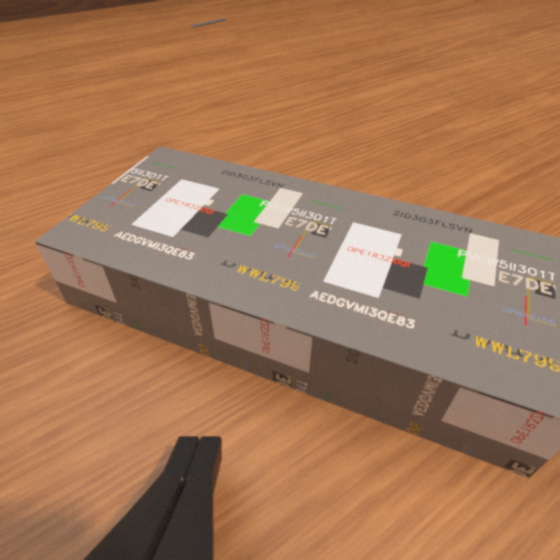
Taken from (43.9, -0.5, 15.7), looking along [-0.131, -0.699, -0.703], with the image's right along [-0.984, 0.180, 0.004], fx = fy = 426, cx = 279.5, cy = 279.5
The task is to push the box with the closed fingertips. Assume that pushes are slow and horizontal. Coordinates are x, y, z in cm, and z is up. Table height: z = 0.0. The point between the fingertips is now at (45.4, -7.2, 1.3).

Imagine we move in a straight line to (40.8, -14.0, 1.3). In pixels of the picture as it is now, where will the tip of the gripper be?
(291, 291)

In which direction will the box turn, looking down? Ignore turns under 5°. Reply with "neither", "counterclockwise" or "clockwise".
neither
